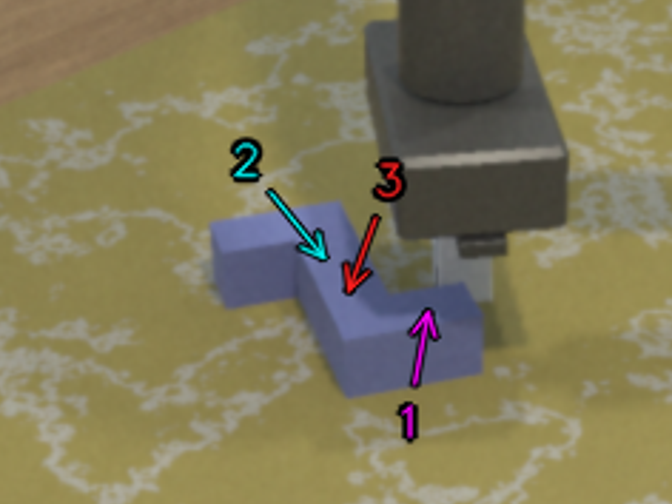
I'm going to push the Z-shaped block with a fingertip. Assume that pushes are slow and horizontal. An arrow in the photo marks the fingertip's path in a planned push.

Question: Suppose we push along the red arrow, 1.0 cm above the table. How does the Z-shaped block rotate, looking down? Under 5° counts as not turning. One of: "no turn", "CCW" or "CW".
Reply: CCW
